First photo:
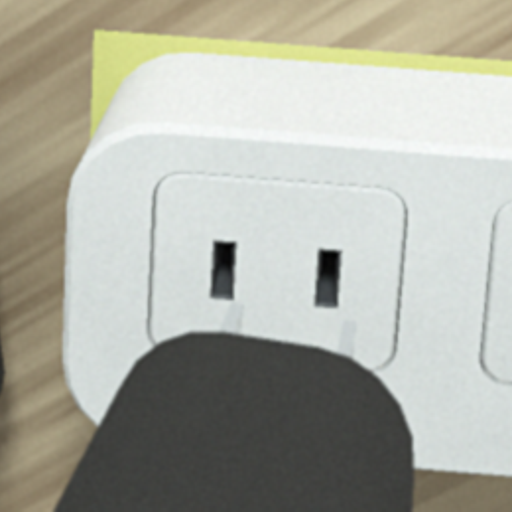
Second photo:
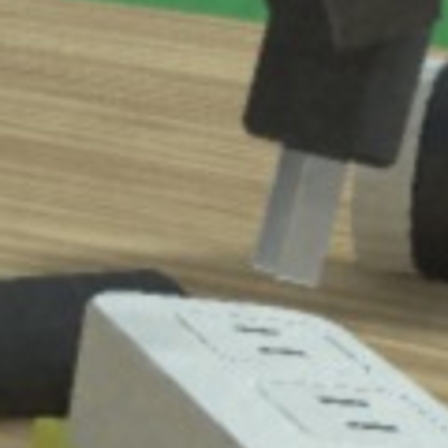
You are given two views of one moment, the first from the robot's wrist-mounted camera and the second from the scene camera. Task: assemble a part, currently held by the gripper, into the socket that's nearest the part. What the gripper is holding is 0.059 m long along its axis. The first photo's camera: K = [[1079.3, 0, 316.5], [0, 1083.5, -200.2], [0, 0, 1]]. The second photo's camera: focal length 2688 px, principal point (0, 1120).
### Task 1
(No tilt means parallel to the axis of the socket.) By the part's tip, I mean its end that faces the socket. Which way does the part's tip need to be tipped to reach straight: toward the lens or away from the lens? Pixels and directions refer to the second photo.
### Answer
Away from the lens, by 8°.
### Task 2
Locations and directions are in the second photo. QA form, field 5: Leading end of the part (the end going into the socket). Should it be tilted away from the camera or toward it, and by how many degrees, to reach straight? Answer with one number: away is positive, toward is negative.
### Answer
8°
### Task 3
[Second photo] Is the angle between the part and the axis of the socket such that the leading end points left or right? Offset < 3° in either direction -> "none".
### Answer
Left
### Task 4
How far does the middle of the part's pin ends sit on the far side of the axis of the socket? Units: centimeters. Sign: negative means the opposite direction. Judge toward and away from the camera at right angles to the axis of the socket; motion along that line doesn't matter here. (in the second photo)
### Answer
-0.27
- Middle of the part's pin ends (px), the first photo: (291, 337)
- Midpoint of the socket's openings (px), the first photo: (275, 274)
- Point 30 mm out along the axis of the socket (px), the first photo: (253, 464)
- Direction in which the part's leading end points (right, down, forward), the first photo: [0.12, -0.03, 0.99]
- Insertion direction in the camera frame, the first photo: [0.03, -0.16, 0.99]
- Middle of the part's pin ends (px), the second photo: (282, 276)
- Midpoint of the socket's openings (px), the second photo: (269, 340)
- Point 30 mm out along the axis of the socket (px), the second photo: (307, 140)
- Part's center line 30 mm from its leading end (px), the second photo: (336, 71)
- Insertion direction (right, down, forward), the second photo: [-0.14, 0.87, 0.48]
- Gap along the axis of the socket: 1.04 cm
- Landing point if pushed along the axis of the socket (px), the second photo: (269, 344)
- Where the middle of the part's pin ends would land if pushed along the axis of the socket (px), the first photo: (296, 282)
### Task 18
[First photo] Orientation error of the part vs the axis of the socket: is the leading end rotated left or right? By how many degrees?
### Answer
Right, 6°
